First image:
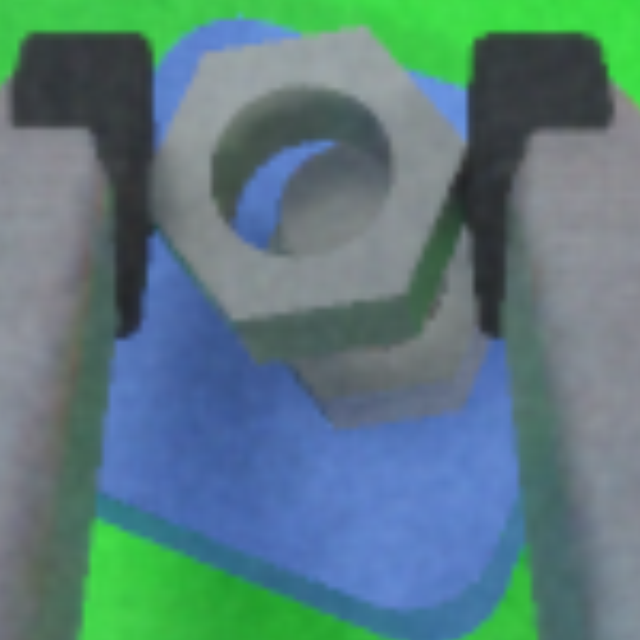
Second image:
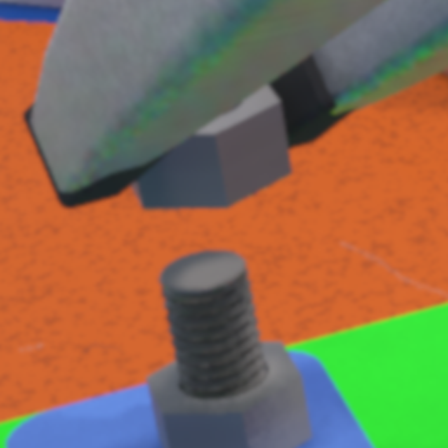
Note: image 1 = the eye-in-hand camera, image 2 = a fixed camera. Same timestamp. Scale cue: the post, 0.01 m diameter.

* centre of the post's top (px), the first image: [349, 211]
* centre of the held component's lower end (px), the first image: [320, 222]
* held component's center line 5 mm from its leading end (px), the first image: [309, 192]
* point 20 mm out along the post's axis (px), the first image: [309, 88]
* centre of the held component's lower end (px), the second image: [209, 177]
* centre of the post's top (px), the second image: [202, 268]
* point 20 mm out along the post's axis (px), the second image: [170, 102]
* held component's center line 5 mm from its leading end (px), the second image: [201, 134]
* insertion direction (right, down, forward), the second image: [0.07, 0.90, 0.43]
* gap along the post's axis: 13 mm
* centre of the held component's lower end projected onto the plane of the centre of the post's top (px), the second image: [229, 282]
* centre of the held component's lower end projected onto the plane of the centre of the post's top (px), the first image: [345, 291]
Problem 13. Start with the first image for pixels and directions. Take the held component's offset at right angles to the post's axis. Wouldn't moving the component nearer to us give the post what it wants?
No
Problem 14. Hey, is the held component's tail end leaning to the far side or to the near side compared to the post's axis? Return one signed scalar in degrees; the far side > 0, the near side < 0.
0
